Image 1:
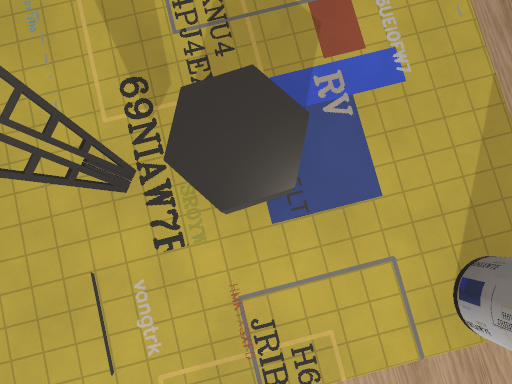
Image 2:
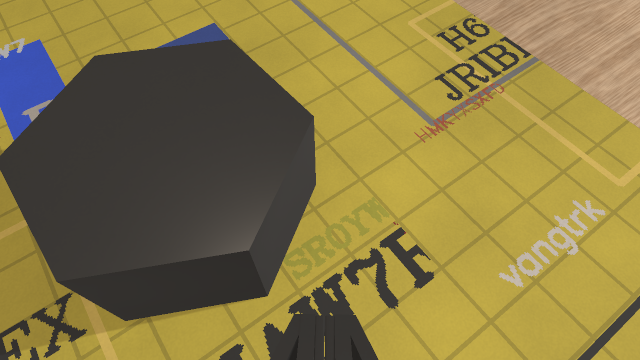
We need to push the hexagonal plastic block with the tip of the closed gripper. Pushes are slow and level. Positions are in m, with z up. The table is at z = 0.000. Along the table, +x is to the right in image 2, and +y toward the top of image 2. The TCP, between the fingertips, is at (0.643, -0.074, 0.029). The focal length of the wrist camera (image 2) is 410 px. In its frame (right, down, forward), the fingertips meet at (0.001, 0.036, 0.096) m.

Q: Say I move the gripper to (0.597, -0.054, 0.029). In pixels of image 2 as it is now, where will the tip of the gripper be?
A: (147, 250)

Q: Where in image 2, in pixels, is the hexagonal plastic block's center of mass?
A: (180, 174)

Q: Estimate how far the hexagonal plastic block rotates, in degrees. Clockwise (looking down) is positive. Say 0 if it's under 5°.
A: 14
